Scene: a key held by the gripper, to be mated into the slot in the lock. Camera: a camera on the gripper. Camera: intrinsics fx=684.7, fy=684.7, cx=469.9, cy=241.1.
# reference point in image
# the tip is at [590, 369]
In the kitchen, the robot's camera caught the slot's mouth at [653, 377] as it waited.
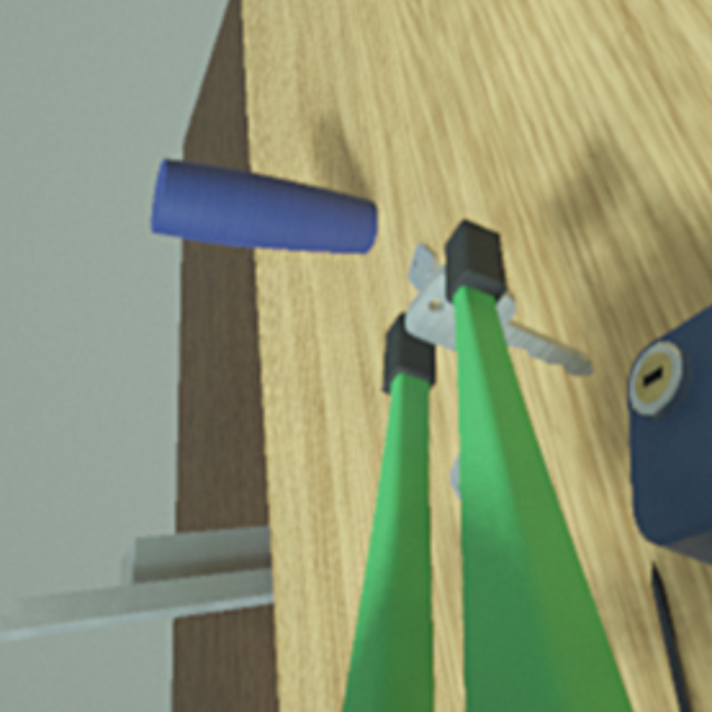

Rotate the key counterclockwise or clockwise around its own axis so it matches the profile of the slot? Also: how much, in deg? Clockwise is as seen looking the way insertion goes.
Can't tell exactly from this view: probably between 22° clockwise and 14° counterclockwise. A closer look or another angle would help.
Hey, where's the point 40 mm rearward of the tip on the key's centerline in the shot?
[452, 307]
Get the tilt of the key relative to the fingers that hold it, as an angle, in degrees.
93°
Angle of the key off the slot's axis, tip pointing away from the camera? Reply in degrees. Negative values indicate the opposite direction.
0
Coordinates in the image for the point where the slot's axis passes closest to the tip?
[639, 370]
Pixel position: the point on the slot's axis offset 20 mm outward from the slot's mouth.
[581, 344]
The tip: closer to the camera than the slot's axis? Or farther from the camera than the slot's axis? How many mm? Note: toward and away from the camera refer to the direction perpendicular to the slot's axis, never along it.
farther, 19.3 mm
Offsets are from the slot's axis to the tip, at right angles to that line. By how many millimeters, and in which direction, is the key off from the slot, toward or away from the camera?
19.3 mm away from the camera
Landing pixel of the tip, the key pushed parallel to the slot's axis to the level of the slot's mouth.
[603, 375]
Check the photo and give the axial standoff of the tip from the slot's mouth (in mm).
3.9 mm
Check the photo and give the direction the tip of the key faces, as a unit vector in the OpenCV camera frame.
[0.86, 0.42, 0.30]
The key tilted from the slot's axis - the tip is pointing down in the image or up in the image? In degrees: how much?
0°
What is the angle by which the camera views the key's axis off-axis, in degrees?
59°
